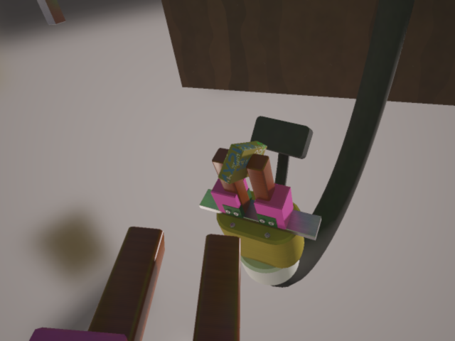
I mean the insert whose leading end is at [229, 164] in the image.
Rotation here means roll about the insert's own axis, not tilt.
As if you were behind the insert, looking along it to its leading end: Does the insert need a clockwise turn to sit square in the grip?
yes

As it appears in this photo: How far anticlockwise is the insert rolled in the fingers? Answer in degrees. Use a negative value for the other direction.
-17
